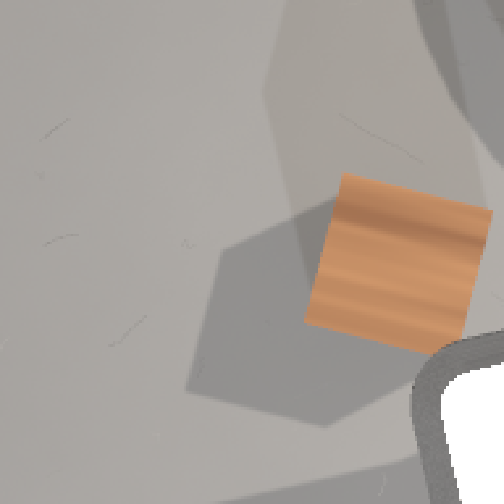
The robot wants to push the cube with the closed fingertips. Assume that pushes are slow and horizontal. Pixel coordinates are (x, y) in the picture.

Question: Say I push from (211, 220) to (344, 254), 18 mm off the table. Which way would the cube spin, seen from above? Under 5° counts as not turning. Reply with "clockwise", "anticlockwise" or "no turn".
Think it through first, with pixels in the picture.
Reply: In the picture, it goes mostly right.
The center of mass is at (402, 269).
The push's line passes through the center of mass.
Pushing right, through the center of mass, slides it with almost no turn.
Answer: no turn
